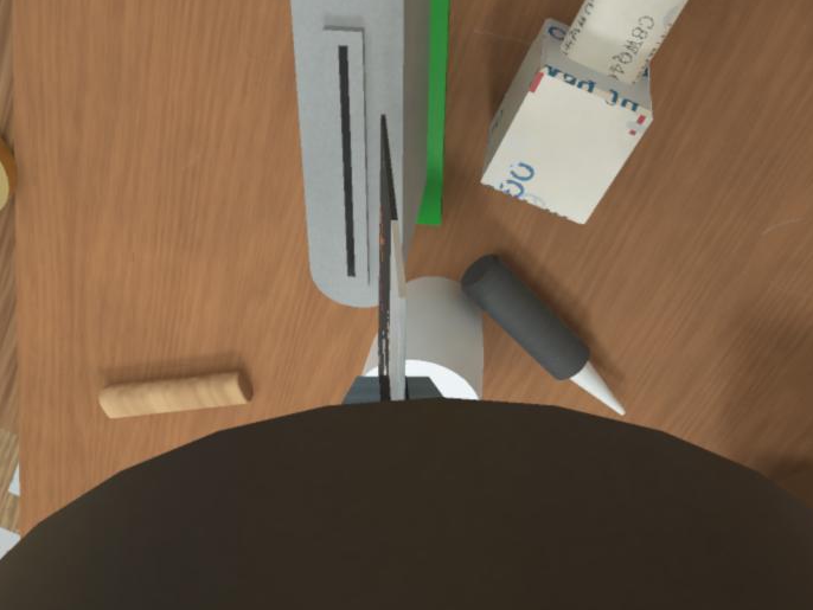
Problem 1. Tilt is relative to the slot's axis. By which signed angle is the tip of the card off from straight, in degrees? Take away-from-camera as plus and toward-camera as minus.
+18°

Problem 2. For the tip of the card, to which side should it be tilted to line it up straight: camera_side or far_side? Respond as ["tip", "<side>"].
["tip", "camera_side"]

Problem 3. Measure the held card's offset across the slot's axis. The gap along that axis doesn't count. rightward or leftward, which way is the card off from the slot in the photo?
rightward

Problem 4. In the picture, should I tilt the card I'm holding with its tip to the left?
No

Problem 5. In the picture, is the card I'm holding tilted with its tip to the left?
Yes

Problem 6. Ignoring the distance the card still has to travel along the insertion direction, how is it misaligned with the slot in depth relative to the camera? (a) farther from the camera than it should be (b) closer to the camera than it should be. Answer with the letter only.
a

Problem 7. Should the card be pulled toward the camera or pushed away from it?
pulled

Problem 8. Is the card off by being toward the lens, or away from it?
Away from the lens, 6.1 mm.
